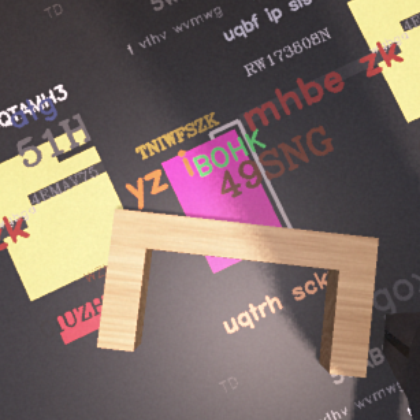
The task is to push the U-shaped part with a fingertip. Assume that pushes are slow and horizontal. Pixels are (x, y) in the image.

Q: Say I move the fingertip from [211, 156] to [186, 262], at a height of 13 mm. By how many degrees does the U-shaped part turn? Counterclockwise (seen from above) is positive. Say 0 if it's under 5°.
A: 19
